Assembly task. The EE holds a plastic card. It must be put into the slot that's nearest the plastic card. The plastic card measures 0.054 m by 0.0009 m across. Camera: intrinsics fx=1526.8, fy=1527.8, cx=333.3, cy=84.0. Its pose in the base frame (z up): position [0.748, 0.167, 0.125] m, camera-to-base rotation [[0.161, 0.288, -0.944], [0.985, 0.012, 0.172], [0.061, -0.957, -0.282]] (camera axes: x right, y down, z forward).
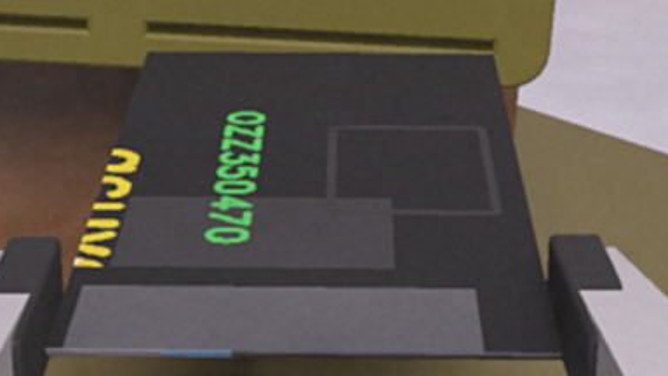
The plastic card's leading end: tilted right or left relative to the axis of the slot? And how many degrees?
Right, 2°

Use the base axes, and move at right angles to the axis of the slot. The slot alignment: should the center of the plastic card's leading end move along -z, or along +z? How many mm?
+z, 2.0 mm

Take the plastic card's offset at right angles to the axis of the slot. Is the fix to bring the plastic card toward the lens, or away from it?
Toward the lens, 2.0 mm.

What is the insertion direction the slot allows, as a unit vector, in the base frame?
[-0.99, 0.14, 0.00]

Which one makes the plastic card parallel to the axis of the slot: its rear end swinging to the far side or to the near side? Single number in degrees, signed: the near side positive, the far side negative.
6

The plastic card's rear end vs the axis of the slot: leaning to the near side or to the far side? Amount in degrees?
Far side, 6°

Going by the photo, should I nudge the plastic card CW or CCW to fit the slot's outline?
Nudge it 3° CW.

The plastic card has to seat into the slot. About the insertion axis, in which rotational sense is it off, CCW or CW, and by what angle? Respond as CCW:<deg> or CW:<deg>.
CCW:3

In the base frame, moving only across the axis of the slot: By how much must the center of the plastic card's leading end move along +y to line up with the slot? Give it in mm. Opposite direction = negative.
-0.1

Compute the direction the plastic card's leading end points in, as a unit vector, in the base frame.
[-0.98, 0.17, 0.11]

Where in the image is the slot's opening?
(320, 38)

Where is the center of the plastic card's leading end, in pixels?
(320, 54)

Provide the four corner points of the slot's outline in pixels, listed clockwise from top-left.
(151, 25), (488, 43), (487, 52), (151, 34)

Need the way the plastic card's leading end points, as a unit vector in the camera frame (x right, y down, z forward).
[0.01, -0.38, 0.92]

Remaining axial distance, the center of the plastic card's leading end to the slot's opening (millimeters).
Unclear from nearly end-on: roughly 0 to 15 mm. A side view would help.

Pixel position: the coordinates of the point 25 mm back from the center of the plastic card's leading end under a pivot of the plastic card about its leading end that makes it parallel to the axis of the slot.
(322, 101)

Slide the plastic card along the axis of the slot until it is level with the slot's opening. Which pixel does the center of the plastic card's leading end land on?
(320, 51)
